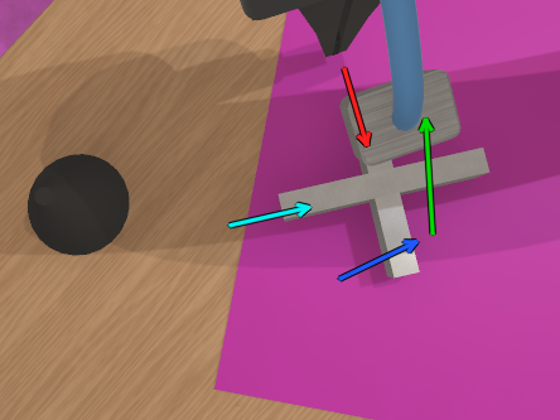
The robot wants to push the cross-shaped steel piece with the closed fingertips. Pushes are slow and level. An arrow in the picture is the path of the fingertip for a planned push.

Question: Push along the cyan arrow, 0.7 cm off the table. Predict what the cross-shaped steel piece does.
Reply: It slides along with almost no turn.
